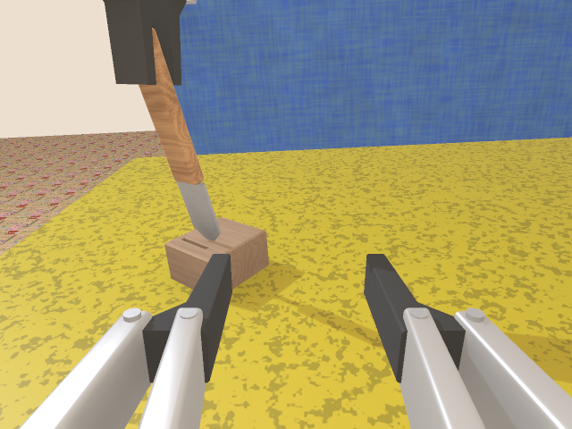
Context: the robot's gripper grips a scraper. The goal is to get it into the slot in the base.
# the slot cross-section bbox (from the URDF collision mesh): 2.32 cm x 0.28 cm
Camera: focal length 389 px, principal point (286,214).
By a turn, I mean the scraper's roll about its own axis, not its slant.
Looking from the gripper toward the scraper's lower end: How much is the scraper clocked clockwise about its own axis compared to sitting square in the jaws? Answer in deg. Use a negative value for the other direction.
21

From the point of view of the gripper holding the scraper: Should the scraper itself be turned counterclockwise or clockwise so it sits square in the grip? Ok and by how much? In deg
counterclockwise, 21°

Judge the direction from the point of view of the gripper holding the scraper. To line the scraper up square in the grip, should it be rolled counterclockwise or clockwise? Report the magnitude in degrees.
counterclockwise, 21°

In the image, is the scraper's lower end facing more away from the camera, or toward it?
away
